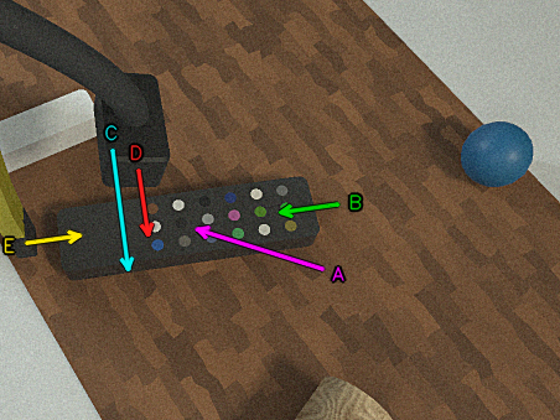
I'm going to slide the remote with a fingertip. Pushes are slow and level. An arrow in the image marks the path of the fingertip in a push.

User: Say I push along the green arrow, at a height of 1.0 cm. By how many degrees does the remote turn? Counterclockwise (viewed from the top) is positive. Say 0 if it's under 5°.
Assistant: 0
